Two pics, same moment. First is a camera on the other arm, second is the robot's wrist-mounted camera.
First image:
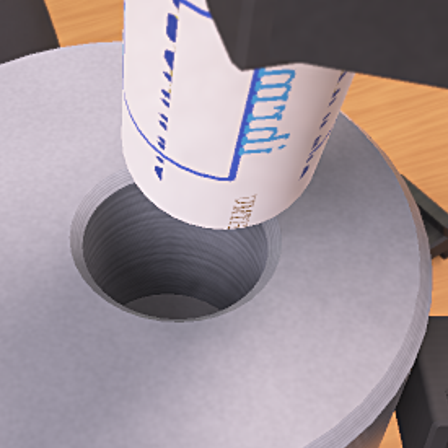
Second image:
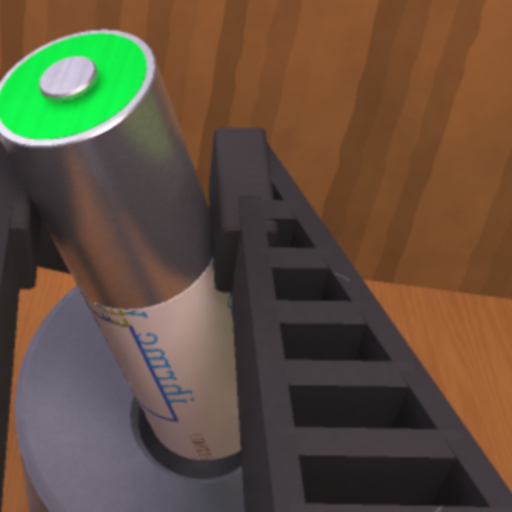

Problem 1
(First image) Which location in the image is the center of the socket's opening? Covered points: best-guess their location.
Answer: (175, 236)
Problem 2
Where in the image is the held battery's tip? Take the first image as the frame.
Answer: (220, 139)
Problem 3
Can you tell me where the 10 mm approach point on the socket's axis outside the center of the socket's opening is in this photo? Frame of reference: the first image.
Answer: (178, 175)
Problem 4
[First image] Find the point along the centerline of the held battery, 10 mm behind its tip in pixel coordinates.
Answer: (230, 89)
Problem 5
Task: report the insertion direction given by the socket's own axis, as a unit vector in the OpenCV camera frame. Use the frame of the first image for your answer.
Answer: [0.00, 0.56, 0.83]
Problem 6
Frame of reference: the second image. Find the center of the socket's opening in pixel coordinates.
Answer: (199, 417)
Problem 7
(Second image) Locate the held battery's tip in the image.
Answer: (211, 402)
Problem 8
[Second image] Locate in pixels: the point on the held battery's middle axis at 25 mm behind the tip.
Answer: (170, 310)
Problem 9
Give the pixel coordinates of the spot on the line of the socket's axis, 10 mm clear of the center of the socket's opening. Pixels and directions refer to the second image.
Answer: (202, 387)
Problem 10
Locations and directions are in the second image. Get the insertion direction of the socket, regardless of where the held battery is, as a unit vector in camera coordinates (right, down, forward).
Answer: [0.02, 0.70, 0.71]
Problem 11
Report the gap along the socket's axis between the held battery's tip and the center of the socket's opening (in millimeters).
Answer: 13.4
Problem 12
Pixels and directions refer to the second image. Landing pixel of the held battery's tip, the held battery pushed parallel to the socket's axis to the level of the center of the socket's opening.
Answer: (206, 441)
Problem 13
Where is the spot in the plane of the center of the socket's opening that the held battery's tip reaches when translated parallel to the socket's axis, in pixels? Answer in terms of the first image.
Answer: (212, 222)
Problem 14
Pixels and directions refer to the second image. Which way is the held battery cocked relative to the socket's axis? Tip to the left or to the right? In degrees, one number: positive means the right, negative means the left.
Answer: 17
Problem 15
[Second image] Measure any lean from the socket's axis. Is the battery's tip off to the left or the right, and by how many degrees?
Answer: The right, 17°
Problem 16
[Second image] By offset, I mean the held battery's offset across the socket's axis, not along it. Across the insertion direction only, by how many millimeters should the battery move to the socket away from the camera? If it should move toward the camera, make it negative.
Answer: +4.5 mm
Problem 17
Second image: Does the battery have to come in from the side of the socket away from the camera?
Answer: No
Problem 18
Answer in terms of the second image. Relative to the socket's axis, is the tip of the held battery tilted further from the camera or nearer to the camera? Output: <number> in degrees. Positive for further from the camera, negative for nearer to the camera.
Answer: -1
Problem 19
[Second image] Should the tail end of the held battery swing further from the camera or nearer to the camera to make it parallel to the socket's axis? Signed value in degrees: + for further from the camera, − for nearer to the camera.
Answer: -1
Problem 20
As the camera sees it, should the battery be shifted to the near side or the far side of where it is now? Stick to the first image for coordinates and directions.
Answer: the near side
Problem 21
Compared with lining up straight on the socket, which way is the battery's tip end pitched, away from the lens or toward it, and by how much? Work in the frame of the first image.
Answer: Away from the lens, 17°
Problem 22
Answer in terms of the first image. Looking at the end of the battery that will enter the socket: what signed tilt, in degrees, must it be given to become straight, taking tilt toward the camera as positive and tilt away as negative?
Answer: 17°
